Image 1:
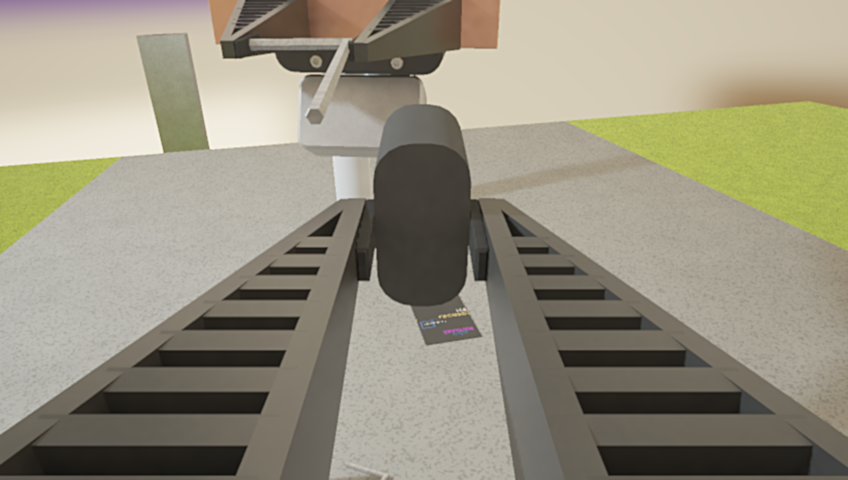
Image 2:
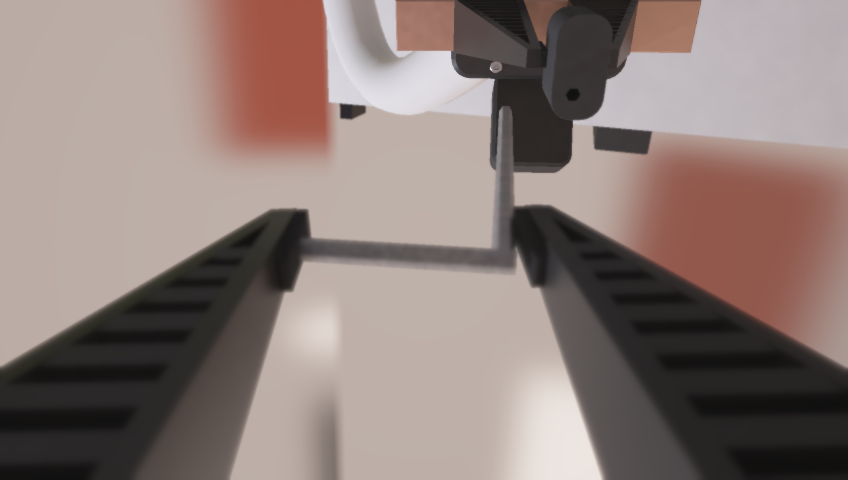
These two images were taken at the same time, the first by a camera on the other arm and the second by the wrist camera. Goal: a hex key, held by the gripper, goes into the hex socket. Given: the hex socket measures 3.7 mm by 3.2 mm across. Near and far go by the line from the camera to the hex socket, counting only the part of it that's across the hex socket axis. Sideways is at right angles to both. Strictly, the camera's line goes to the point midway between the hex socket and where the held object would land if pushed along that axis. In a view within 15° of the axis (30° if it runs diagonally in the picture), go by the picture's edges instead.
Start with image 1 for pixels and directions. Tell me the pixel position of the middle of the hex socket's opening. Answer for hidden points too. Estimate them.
(415, 142)
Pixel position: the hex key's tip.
(314, 116)
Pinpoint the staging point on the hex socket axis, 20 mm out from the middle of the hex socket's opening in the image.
(416, 111)
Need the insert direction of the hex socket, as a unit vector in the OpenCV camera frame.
[0.00, 0.47, -0.88]
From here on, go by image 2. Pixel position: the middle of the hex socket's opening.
(573, 94)
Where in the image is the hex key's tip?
(505, 111)
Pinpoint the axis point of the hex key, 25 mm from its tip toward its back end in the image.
(505, 140)
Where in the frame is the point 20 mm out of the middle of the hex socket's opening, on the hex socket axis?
(587, 115)
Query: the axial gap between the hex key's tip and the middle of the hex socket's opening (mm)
1.4 mm
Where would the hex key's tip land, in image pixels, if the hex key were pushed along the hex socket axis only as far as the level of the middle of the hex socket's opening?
(505, 110)
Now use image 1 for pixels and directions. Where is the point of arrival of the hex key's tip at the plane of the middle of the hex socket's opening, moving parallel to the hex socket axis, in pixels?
(313, 118)
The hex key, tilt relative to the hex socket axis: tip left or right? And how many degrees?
Right, 3 deg
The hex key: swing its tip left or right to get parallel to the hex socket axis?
Left
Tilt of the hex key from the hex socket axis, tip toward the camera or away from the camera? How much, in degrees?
Toward, 1 deg
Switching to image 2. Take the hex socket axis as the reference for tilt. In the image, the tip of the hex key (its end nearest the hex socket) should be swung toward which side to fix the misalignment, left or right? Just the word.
left
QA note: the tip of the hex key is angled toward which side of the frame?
Right
